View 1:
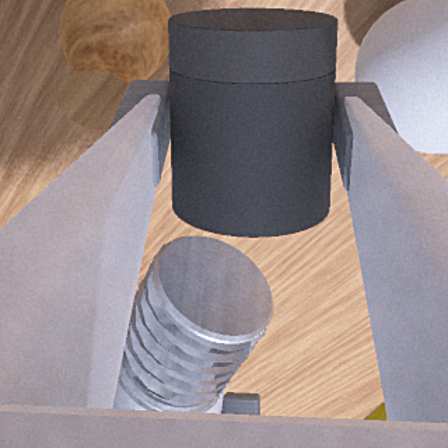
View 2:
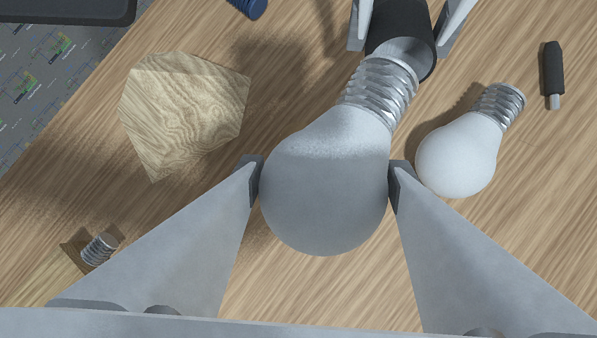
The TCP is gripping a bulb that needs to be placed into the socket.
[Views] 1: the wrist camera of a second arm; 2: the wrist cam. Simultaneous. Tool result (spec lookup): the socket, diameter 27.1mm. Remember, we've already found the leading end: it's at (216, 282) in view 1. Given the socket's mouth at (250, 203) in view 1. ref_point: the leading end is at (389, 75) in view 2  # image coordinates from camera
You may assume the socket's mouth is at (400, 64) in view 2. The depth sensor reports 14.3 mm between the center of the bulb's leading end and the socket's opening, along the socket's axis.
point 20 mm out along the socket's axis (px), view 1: (249, 296)
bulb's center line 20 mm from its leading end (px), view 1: (178, 343)
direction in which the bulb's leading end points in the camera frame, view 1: [0.38, -0.76, -0.52]
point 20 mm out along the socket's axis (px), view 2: (402, 95)
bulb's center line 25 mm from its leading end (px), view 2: (360, 124)
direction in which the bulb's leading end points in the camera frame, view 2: [0.50, -0.83, 0.25]
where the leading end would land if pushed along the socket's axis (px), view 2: (388, 52)
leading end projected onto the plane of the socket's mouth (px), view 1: (216, 213)
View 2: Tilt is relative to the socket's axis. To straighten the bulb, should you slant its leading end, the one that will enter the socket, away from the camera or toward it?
away
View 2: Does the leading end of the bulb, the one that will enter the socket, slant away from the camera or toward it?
toward
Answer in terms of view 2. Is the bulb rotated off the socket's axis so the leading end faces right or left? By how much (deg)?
28 degrees right
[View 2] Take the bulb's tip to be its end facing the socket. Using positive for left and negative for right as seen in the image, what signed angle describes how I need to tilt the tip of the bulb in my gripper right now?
28°
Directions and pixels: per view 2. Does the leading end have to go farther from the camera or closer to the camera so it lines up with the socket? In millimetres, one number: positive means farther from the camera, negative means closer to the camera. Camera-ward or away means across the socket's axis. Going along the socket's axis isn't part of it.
7
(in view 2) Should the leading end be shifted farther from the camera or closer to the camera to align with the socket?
farther
